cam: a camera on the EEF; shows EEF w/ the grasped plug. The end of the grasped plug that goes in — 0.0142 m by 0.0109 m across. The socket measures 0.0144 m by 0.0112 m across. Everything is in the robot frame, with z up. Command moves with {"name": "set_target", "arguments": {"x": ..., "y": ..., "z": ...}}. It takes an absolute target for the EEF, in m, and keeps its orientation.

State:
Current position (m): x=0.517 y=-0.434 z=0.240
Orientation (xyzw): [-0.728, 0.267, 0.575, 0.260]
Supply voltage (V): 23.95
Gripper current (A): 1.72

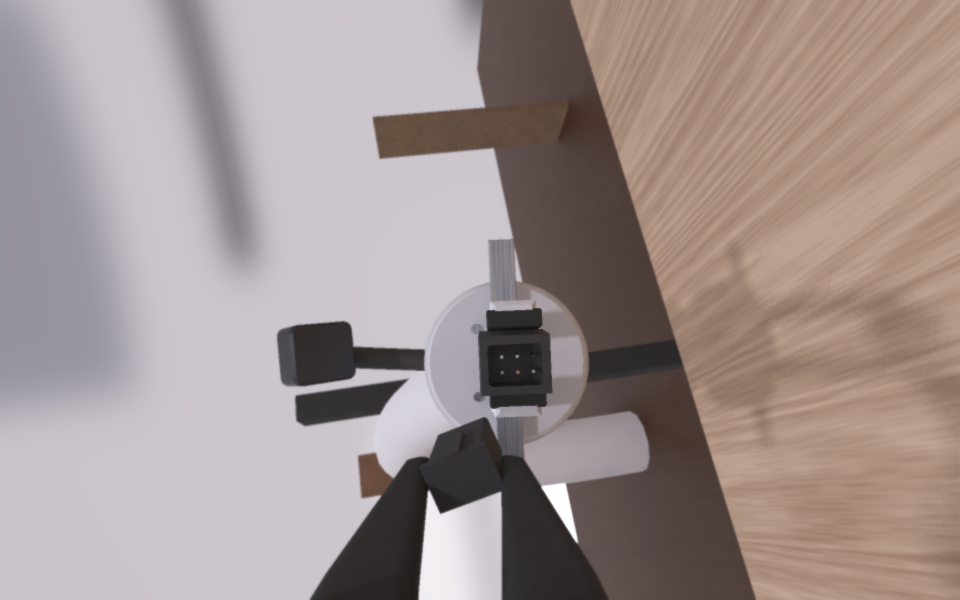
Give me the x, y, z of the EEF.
x=0.517 y=-0.434 z=0.240
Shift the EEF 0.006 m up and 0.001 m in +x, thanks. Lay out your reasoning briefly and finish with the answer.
Now at x=0.517 y=-0.434 z=0.240
Move by x=0.001 y=0.000 z=0.006
x: 0.517 + 0.001 = 0.518
y: -0.434 + 0.000 = -0.434
z: 0.240 + 0.006 = 0.246
So: {"name": "set_target", "arguments": {"x": 0.518, "y": -0.434, "z": 0.246}}
